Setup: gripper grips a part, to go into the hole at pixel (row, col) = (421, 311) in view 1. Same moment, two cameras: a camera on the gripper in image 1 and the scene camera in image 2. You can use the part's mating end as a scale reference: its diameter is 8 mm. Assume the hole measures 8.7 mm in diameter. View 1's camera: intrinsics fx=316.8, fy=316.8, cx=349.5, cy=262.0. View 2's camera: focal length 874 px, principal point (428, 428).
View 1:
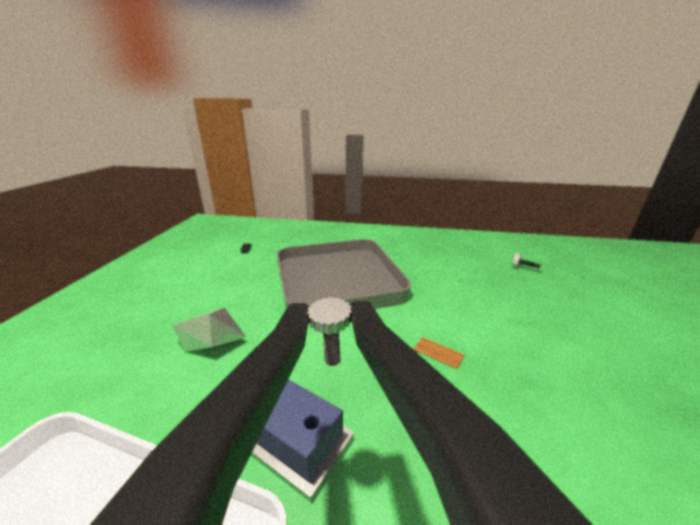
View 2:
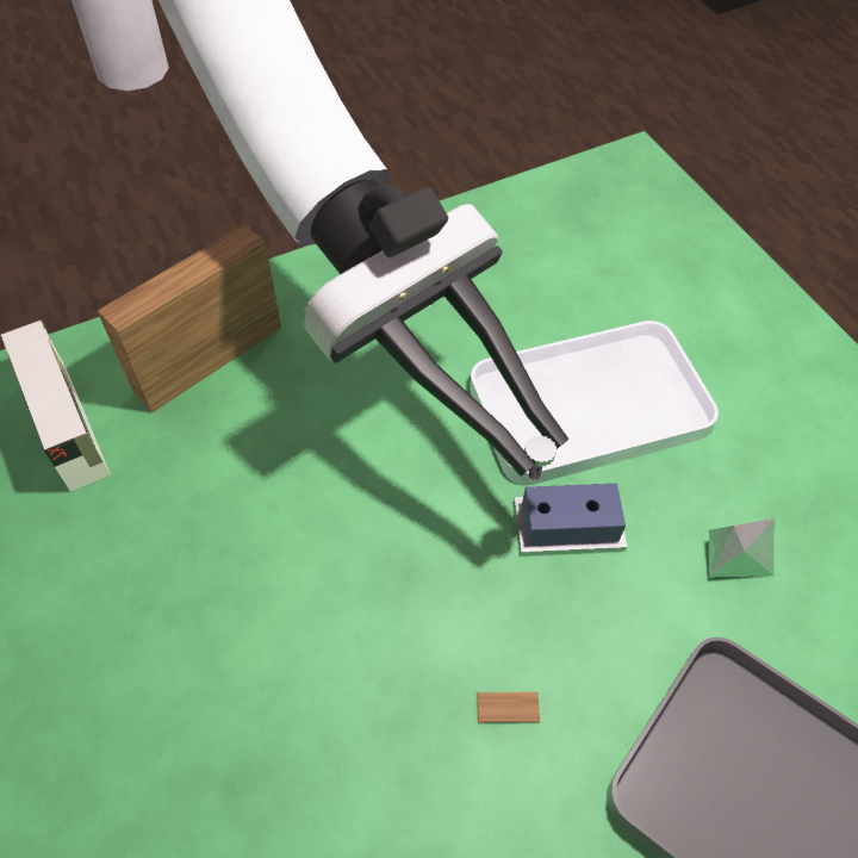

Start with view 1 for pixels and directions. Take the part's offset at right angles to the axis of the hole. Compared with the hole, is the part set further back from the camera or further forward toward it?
Further forward

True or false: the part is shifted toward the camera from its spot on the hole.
True

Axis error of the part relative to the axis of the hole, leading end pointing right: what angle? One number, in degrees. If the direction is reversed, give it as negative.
2

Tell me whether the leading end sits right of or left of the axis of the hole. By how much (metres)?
0.013 m right
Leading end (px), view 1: (332, 360)
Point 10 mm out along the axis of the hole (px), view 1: (310, 410)
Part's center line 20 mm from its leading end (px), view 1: (330, 328)
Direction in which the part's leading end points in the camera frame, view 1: [0.02, 0.88, 0.47]
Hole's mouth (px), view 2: (544, 507)
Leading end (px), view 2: (534, 475)
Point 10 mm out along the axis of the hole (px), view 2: (545, 500)
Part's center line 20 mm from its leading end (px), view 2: (538, 457)
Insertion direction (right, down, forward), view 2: [-0.02, 0.56, 0.83]
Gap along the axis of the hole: 0.051 m
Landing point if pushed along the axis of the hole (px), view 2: (525, 513)
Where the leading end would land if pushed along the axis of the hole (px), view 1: (334, 428)
